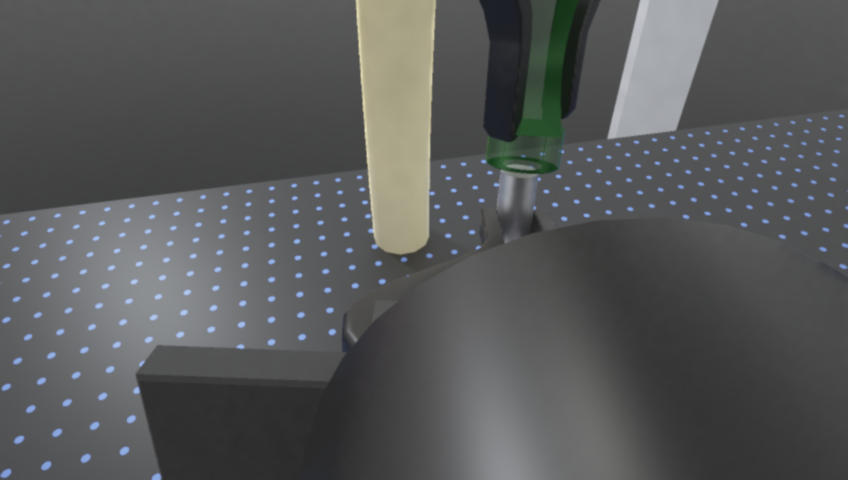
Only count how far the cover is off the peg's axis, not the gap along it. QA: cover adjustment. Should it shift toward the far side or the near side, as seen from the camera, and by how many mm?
Far side, 3 mm

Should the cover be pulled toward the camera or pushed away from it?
pushed

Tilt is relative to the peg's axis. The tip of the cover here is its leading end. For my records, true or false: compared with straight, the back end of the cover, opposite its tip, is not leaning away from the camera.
False

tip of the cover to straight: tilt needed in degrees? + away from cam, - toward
+6°
